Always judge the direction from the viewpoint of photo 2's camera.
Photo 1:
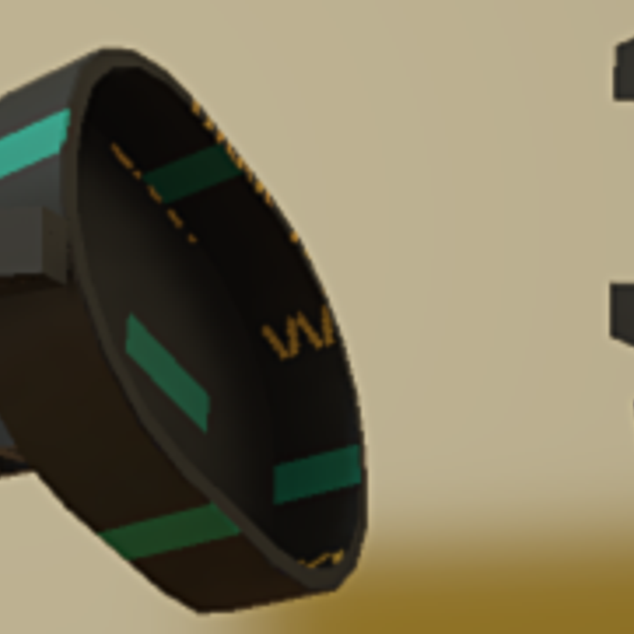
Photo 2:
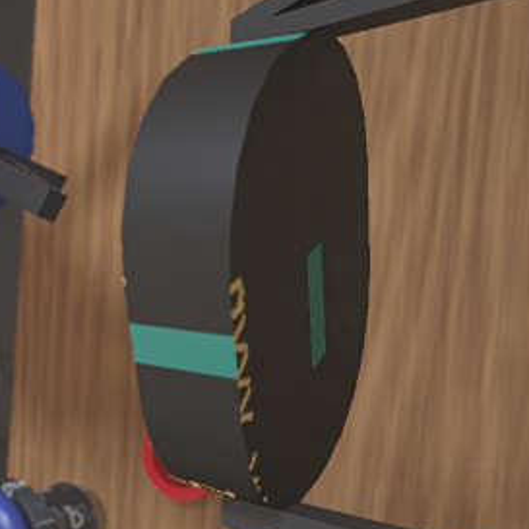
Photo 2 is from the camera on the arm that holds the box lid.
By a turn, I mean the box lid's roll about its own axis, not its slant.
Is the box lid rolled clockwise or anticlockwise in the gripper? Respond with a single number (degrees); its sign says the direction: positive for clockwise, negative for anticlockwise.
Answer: -23.6
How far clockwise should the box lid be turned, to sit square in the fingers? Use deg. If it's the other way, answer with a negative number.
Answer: 23.6
